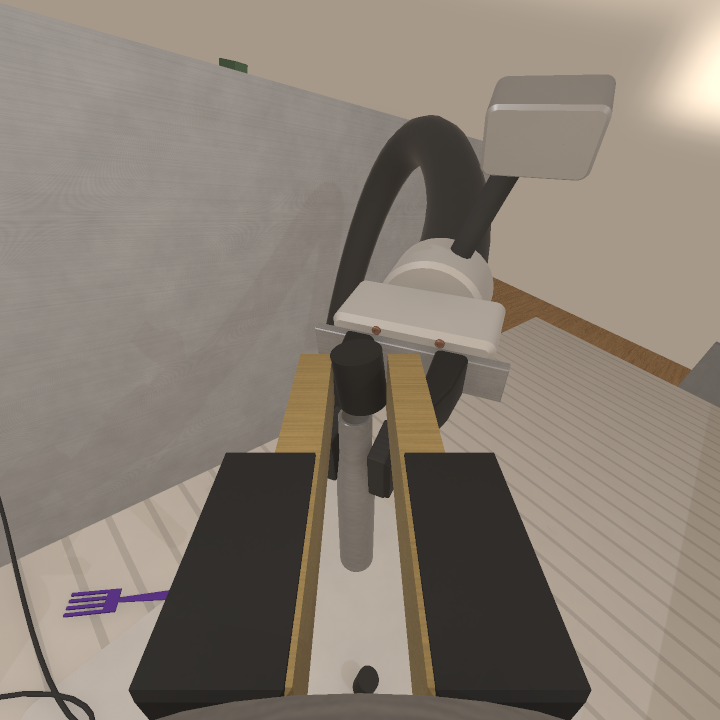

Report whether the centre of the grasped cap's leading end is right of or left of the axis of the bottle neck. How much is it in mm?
3.1 mm right
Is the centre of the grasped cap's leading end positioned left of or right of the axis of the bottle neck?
right
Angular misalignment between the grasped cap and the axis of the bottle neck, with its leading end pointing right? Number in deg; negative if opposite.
8
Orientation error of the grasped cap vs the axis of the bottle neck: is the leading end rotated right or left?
right
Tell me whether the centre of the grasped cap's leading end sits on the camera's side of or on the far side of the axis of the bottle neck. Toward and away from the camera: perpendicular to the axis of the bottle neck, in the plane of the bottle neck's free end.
camera's side
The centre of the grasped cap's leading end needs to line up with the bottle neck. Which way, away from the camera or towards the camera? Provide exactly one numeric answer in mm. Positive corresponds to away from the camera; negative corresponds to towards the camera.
3.9
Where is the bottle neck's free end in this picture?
x=355, y=414
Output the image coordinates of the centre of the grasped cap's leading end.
x=363, y=400
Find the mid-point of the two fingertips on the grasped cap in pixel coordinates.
x=360, y=376
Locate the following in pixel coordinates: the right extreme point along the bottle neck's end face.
x=372, y=414
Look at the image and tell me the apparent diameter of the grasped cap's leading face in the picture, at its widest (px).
49
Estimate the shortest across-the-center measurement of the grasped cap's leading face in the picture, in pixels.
30
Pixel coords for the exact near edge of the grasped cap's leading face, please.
x=364, y=416
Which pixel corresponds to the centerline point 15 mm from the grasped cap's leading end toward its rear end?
x=358, y=365
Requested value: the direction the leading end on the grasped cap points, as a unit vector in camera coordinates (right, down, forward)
[0.13, 0.85, 0.52]
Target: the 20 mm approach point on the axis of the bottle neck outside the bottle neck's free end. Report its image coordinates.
x=355, y=371
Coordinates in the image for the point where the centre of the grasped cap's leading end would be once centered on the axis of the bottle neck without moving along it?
x=355, y=394
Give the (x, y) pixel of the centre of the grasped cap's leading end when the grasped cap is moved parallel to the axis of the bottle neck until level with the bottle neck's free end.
x=363, y=421
